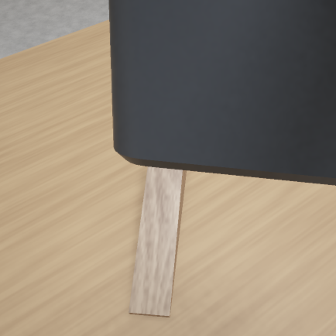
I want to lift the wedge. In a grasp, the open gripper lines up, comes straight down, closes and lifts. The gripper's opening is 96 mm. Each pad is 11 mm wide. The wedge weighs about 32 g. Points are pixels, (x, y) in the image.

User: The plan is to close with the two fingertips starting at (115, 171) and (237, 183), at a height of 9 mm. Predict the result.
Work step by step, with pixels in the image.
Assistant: Way in: clear.
The fingers overlap it by 23 mm from their tips.
Width at the pads: 25 mm
Once gripped, the pads press on it head-on.
Weight: about 32 g
Center of mass: (163, 206), 29 mm horizontally from the middle of where it's gripped
The pads can hold that.
Answer: It's held firmly, and lifts cleanly.
